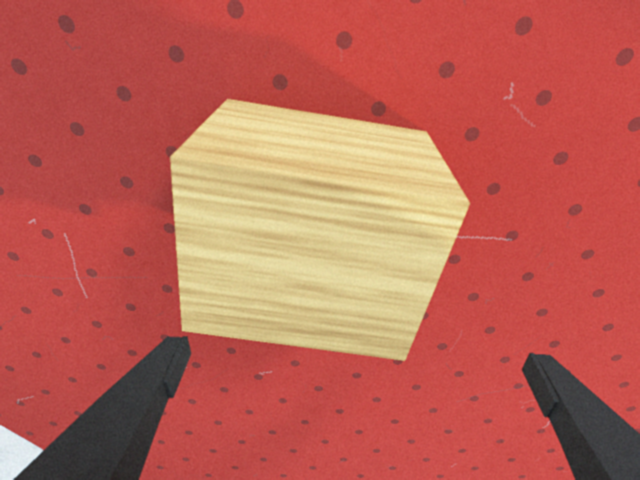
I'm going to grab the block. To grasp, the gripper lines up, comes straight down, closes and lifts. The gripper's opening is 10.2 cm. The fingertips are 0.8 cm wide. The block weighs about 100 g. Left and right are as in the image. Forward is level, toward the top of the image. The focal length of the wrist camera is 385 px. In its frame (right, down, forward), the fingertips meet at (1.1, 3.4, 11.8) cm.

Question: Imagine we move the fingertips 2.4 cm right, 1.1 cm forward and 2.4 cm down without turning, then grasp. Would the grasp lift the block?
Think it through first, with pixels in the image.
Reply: Open fingertips: (275, 270) and (578, 283)
Their height above the table: 2.3 cm
Way in: a finger hits the block at (256, 319).
Answer: No.

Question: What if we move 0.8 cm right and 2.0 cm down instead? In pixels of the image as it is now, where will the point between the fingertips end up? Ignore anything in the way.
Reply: (376, 306)

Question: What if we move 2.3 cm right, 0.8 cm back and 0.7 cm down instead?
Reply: (422, 354)

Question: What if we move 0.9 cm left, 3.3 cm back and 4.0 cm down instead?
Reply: (327, 329)

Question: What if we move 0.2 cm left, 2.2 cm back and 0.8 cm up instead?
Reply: (348, 418)
